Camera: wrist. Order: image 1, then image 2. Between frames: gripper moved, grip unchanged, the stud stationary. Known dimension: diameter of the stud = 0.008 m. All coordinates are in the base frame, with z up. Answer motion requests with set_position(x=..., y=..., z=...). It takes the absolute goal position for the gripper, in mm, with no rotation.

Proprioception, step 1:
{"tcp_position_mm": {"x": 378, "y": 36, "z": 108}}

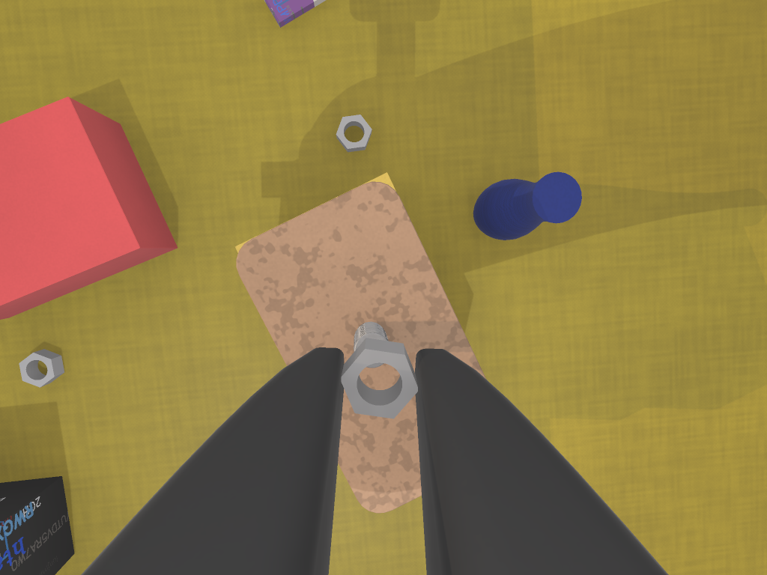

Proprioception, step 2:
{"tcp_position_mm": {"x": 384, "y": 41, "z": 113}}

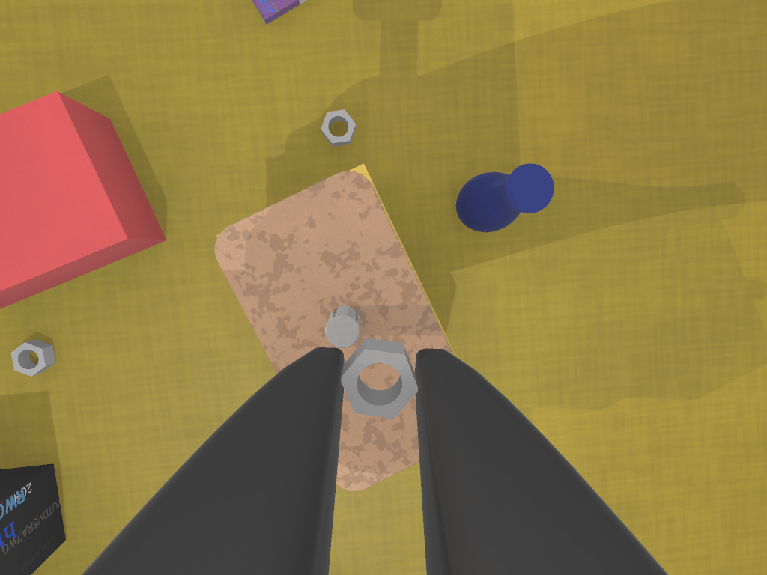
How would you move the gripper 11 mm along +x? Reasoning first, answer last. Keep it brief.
Now at {"x": 384, "y": 41, "z": 113}
Move by {"x": 11, "y": 0, "z": 0}
x: 384 + 11 = 395
y: 41 + 0 = 41
z: 113 + 0 = 113
So: set_position(x=395, y=41, z=113)
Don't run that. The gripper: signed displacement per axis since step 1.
{"x": 6, "y": 5, "z": 5}
